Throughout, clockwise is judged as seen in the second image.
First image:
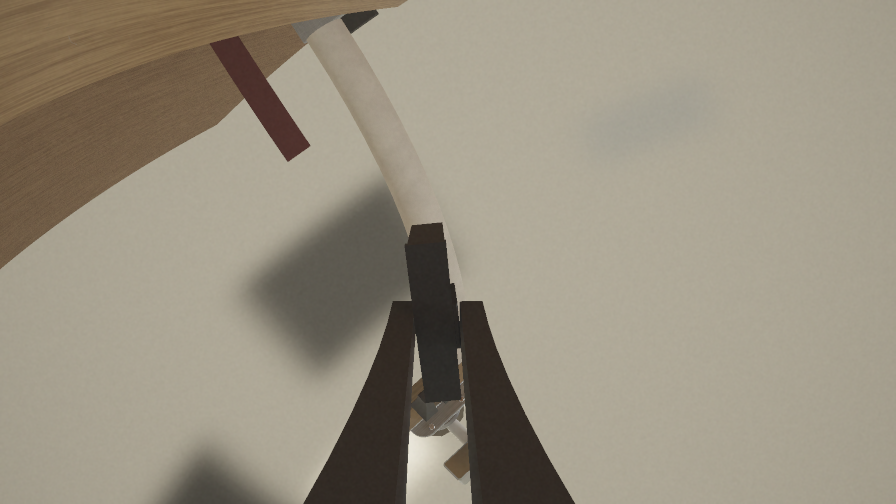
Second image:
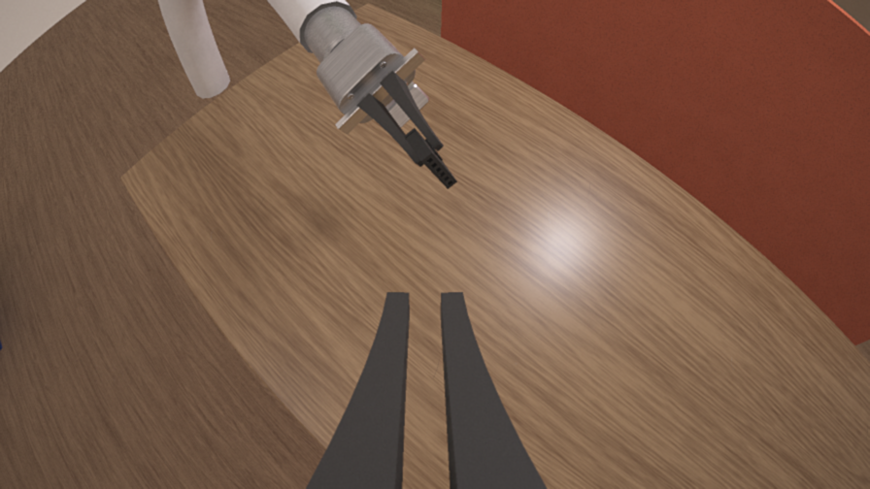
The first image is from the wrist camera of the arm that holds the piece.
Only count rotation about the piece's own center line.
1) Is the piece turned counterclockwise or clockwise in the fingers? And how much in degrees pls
clockwise, 6°
